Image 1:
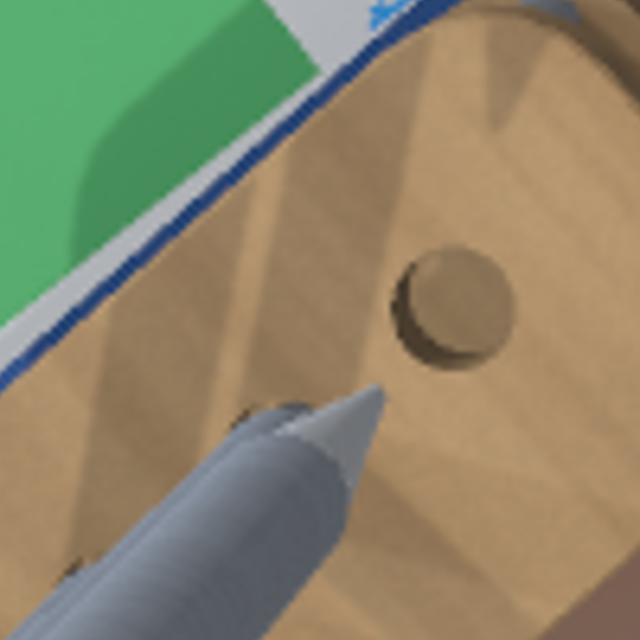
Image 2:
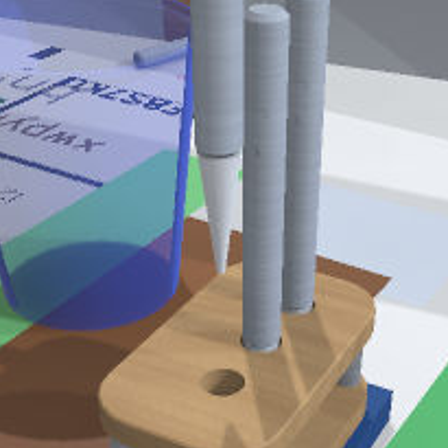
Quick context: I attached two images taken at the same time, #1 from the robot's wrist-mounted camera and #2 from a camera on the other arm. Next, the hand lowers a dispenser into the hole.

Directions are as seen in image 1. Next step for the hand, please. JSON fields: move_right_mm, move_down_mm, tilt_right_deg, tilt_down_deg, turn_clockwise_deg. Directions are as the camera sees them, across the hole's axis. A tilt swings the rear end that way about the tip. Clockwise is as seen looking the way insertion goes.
{"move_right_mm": 0.0, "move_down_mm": 0.0, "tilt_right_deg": 0, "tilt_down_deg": 0, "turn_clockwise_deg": 0}
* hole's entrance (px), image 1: [453, 309]
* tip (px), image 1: [375, 397]
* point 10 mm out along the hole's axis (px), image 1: [420, 346]
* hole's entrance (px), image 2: [222, 382]
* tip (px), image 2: [221, 271]
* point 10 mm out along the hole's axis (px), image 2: [221, 334]
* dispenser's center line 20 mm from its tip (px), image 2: [219, 153]
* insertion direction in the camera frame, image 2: [-0.02, 0.80, 0.60]
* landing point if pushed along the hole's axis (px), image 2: [222, 382]
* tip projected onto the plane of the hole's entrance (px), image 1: [453, 309]
